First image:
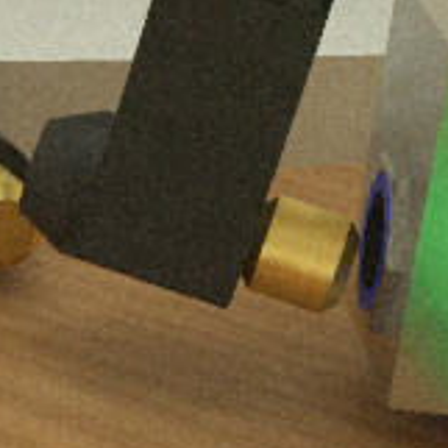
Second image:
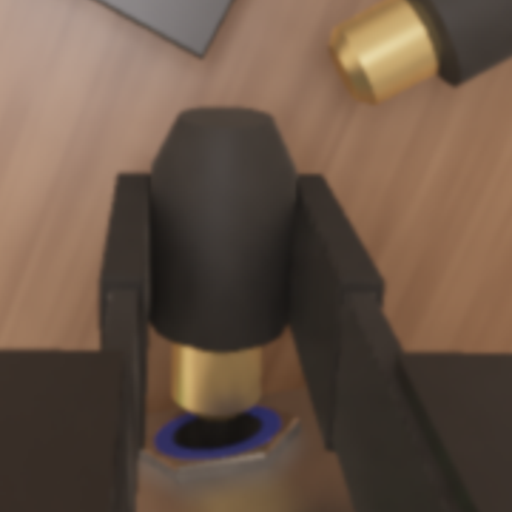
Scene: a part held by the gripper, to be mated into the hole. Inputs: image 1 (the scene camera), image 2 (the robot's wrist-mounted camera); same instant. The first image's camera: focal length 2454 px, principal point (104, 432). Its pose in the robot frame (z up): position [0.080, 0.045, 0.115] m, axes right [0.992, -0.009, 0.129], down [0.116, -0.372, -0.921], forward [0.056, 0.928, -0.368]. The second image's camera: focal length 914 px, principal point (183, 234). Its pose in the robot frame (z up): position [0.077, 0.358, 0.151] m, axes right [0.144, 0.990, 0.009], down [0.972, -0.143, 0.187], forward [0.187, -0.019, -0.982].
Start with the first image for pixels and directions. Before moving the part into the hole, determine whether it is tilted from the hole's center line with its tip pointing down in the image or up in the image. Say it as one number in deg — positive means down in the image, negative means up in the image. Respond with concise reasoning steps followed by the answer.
Tip at (349, 271)
30 mm back along its center line: (137, 199)
If it were straight, that would be at (127, 246)
The difference has a component of 47.4 px up in the image
At about 7.52 px/mm, that's 47.4 / 7.52 = 6.3 mm
Its tail end leans asin(6.3 / 30) = 12° that way, so its tip points down in the image
Final answer: 12
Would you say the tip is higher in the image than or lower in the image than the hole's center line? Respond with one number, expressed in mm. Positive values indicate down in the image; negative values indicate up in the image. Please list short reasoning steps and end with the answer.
Tip at (349, 271), hole at (373, 241)
Gap along the axis ≈ 2.4 mm
Pushed straight in, it lands at (367, 273)
Its miss has a component of 32.6 px down in the image
Scale that way ≈ 7.52 px/mm
Offset = 32.6 / 7.52 = 4.3 mm
Final answer: 4.3
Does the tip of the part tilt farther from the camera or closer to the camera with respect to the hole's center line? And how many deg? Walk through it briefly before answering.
If it were straight, the part would be seen about 80° from end-on
It's seen about 88° from end-on
Its tail end leans 88 - 80 = 8° farther from the camera, so its tip points closer to the camera
Final answer: closer, 8°
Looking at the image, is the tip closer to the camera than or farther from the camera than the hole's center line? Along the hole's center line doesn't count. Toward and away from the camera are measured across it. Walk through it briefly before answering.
The first image: tip at (349, 271), hole at (373, 241)
The second image: tip at (215, 403), hole at (217, 430)
Let g be the gap along the axis, d the offset away from the first image's camera, and s the offset downward in the first image
s ≈ 4.3 mm
In the first image it looks 2.7 mm out along the axis: 0.98 g + 0.18 d = 2.7
In the second image it looks 0.4 mm across the axis (right is positive): 0.96 d - 0.27 s = 0.4
Solving: g = 2.5 mm, d = 1.6 mm
Final answer: farther
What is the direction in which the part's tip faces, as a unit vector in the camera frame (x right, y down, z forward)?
[0.95, 0.32, -0.03]
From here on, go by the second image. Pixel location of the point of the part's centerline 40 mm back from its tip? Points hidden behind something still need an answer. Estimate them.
(224, 149)
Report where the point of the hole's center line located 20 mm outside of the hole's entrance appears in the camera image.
(194, 301)
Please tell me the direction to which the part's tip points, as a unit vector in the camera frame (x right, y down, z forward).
[-0.02, 0.94, 0.35]
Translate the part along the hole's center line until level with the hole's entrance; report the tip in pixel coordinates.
(217, 418)
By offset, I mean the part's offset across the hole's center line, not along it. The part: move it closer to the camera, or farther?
Closer
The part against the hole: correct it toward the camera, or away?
toward the camera
